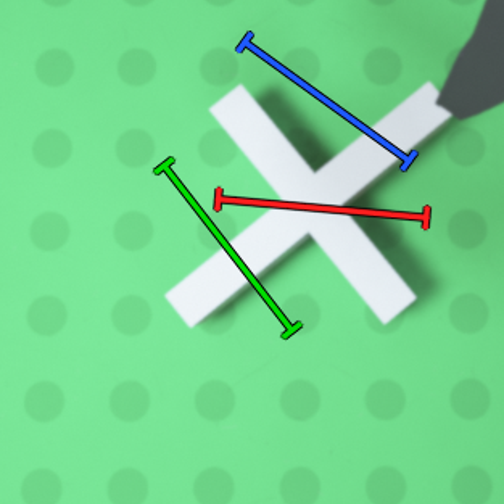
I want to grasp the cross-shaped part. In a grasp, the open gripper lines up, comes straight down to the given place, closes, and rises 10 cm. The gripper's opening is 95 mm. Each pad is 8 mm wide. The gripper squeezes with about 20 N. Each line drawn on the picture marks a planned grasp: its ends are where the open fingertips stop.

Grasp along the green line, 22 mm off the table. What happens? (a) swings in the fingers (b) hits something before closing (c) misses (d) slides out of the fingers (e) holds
e
